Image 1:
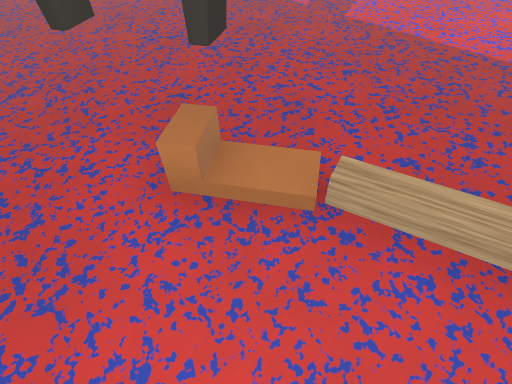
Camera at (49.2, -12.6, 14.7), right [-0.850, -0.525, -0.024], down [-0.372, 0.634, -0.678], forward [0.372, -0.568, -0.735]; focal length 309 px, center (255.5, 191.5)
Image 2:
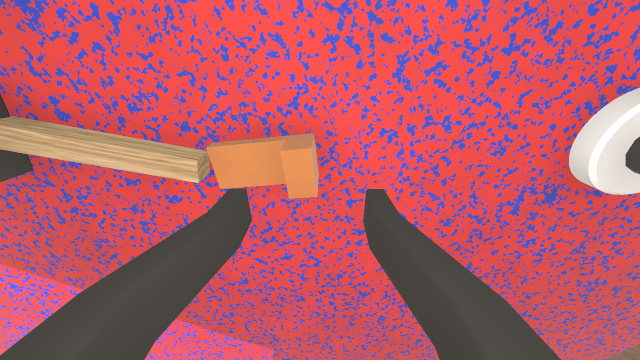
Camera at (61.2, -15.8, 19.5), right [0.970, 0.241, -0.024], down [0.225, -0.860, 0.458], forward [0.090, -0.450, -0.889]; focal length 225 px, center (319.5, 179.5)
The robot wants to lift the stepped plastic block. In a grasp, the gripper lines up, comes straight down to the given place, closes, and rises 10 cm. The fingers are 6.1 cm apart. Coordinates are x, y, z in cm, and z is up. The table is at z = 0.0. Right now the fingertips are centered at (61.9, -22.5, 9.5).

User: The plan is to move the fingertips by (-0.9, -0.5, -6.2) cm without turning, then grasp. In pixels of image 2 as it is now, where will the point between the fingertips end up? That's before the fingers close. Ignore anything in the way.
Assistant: (299, 164)

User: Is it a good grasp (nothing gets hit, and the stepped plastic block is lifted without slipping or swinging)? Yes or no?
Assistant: Yes

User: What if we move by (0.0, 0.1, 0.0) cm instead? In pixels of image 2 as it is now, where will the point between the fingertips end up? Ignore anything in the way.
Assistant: (306, 205)

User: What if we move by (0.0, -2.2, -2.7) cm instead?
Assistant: (302, 210)

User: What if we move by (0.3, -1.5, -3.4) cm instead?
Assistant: (309, 198)

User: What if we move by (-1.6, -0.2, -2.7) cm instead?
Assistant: (285, 179)

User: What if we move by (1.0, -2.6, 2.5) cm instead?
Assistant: (310, 282)

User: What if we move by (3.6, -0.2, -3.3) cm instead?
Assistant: (361, 192)
